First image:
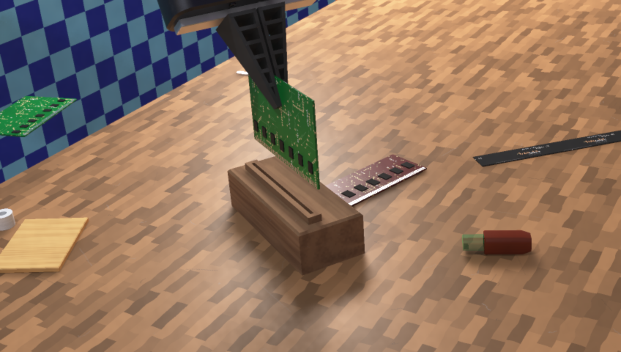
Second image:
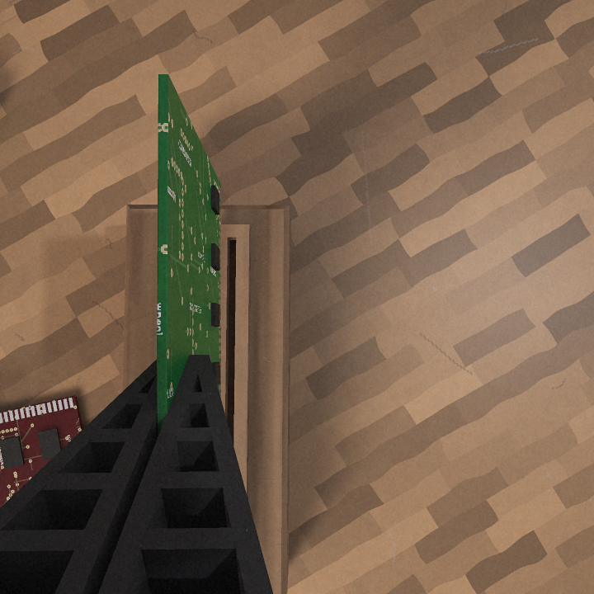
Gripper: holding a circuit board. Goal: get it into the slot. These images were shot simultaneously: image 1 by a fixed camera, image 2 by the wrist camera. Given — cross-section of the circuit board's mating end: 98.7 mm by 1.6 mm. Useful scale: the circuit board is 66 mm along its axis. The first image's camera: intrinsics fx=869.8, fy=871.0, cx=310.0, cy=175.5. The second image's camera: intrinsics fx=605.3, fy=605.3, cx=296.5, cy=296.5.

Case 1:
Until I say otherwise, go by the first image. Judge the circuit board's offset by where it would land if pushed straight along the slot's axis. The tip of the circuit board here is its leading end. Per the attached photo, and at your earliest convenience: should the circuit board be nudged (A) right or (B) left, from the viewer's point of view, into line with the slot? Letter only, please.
B
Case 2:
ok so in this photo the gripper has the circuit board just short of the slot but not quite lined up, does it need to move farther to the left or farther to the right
farther to the left
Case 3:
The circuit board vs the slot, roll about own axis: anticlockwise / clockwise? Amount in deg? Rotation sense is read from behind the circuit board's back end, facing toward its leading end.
anticlockwise, 1°
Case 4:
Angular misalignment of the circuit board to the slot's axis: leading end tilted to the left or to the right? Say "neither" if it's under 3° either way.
neither
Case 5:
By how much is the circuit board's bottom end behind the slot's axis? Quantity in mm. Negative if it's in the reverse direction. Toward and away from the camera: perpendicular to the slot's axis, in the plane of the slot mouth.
-10.2
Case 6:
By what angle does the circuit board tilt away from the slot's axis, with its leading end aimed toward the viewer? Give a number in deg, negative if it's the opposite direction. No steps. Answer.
-1
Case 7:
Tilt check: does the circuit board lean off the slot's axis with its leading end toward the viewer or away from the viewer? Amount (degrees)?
away, 1°
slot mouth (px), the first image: (280, 186)
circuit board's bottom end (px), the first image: (285, 162)
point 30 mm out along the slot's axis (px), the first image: (277, 150)
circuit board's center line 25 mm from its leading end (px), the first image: (282, 131)
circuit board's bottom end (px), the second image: (218, 368)
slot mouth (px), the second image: (229, 401)
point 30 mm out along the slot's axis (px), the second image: (215, 415)
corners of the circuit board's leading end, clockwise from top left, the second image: (214, 193), (220, 193), (221, 553), (215, 553)
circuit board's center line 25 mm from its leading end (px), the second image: (203, 373)
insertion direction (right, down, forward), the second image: [0.00, 0.06, 1.00]
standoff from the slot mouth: 24.4 mm
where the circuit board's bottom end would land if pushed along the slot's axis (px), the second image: (229, 363)
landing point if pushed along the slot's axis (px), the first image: (288, 192)
